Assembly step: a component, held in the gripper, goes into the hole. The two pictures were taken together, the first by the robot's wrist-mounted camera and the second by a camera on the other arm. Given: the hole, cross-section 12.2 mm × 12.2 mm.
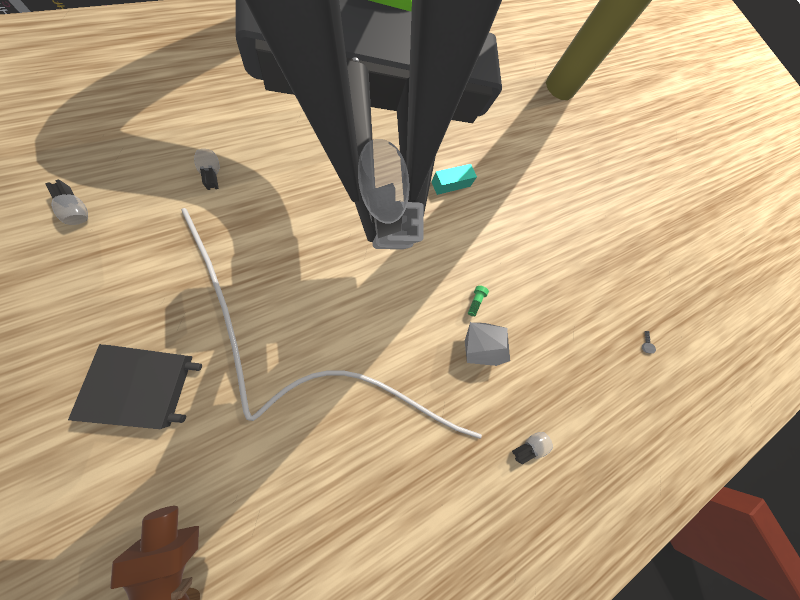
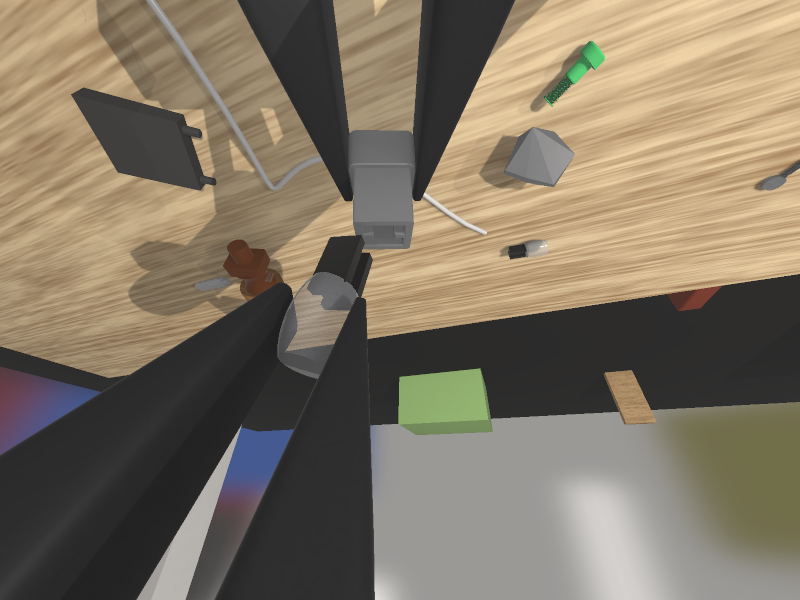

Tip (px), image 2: (352, 247)
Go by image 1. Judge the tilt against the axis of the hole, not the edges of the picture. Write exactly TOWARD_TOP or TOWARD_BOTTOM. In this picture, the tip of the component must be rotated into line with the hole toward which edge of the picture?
TOWARD_TOP
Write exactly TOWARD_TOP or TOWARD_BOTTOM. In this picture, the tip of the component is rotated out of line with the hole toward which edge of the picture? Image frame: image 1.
TOWARD_BOTTOM
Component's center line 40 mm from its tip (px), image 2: (307, 367)
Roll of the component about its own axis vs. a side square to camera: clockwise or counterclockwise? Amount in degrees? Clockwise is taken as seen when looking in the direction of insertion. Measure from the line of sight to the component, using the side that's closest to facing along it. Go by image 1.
Counterclockwise, 18°
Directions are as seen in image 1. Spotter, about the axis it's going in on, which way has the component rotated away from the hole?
Counterclockwise
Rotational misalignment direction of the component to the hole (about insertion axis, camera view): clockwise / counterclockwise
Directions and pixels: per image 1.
counterclockwise
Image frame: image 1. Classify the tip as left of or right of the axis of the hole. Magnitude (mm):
Left, 10.1 mm
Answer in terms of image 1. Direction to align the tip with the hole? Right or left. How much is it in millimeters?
Right, 10.1 mm
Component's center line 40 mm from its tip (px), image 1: (382, 162)
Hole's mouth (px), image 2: (384, 236)
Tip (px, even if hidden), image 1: (385, 224)
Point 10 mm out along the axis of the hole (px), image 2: (384, 266)
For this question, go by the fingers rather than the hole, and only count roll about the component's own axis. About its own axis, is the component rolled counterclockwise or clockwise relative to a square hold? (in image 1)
Counterclockwise
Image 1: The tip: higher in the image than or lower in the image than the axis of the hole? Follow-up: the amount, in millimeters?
Lower, 2.3 mm
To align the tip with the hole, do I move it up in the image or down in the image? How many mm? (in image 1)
Up, 2.3 mm
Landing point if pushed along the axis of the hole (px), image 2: (352, 240)
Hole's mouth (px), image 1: (405, 221)
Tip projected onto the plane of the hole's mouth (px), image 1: (384, 225)
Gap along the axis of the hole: 2.6 mm
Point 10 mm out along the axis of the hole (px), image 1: (412, 217)
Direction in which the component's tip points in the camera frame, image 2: [0.18, -0.83, 0.53]
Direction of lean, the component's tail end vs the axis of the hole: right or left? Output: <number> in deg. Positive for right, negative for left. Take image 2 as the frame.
-14
